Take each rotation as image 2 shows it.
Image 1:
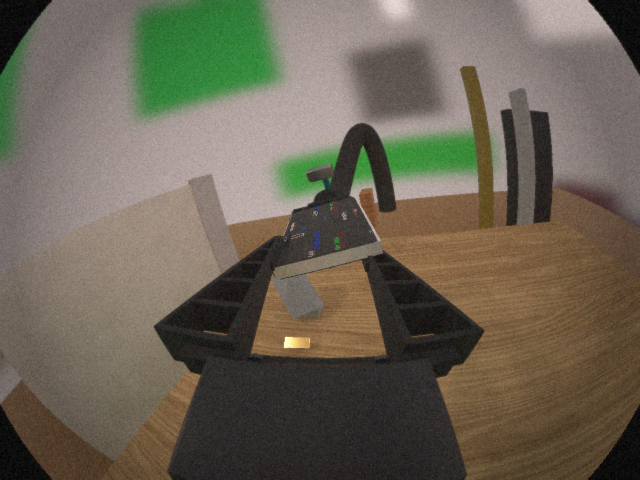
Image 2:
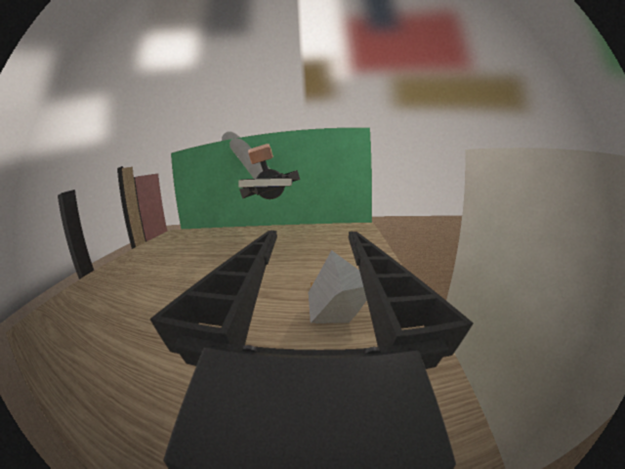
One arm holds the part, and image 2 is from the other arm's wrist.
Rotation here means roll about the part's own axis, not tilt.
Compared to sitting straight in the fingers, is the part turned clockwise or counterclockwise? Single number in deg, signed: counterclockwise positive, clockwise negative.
-17
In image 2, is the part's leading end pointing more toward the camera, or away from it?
Toward
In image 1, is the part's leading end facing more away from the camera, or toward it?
Away
